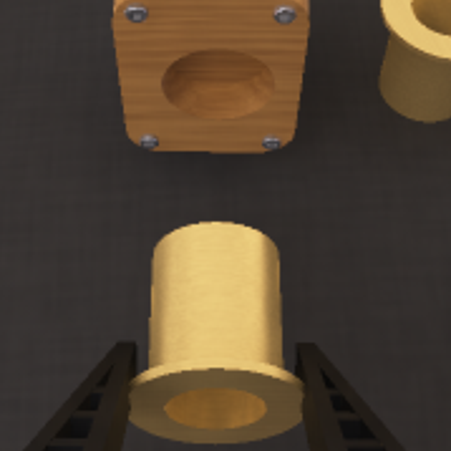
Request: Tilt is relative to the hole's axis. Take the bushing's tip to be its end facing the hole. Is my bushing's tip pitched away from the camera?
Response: Yes.

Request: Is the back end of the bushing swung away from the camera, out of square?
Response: No

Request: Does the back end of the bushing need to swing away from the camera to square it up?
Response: Yes
